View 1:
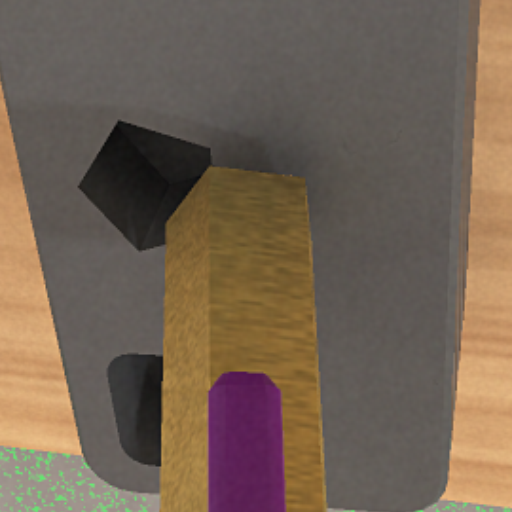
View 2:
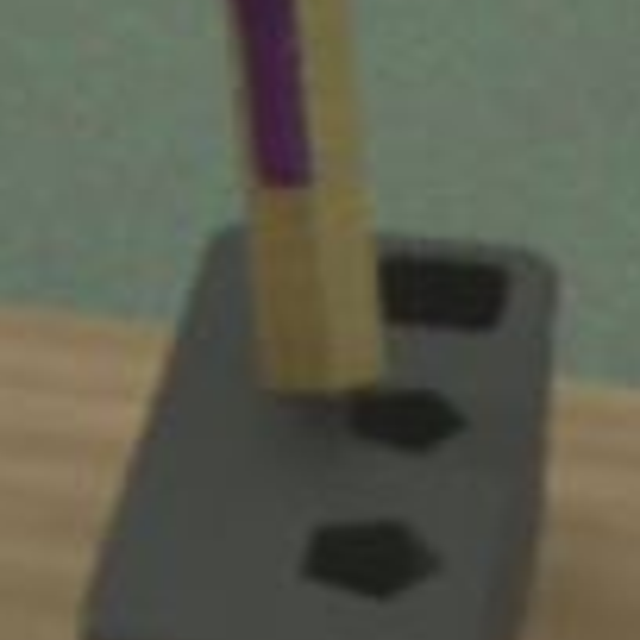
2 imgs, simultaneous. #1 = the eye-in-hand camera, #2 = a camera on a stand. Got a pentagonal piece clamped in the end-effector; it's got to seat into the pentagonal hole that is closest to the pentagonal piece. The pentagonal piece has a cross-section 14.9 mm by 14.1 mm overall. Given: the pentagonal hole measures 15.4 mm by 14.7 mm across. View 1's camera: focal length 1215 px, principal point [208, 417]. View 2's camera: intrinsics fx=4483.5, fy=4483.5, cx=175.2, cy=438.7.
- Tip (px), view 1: [244, 210]
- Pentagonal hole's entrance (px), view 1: [152, 189]
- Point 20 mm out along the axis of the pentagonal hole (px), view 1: [98, 301]
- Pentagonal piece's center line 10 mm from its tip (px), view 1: [245, 291]
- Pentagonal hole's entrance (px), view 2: [405, 419]
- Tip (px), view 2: [322, 386]
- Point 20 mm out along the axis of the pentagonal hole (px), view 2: [411, 275]
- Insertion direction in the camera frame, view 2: [-0.01, 0.85, 0.53]
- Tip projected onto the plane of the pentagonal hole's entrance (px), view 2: [321, 409]
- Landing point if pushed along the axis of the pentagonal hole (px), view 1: [250, 193]
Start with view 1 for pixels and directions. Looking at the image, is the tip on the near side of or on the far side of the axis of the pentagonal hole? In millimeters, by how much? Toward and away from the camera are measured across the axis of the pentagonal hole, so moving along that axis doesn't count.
Near side, 4.2 mm
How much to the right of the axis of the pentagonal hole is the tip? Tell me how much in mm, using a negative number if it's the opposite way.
9.3
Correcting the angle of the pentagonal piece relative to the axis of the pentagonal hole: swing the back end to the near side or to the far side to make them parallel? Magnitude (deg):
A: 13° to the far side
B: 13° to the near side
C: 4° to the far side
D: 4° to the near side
B
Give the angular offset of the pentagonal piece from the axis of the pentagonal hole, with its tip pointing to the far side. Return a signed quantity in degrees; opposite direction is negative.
-13
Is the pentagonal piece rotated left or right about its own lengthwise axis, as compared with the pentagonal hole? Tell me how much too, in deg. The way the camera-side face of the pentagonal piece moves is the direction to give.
Left, 1°
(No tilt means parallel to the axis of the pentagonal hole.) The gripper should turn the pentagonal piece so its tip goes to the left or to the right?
So the tip goes to the right.
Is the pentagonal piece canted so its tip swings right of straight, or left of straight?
Left
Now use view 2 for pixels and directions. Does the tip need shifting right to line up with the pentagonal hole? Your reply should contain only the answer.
Yes
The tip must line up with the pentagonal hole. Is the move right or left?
Right
